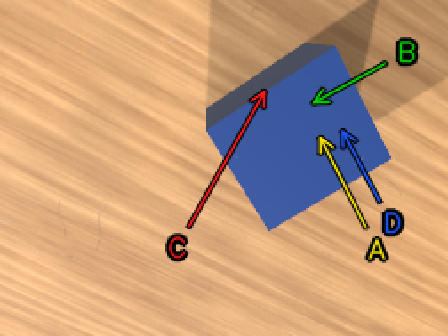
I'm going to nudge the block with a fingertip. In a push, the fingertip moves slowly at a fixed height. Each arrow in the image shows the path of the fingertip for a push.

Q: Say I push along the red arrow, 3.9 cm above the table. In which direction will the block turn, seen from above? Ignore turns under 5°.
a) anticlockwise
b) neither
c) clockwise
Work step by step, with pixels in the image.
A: The push goes from (188, 226) to (264, 91).
In the image, it goes mostly up.
The center of mass is at (288, 130). Projected to the push's height, it's at (292, 135).
The push's line passes left of the center of mass.
Pushing up, left of the center of mass, turns it clockwise.
Answer: c
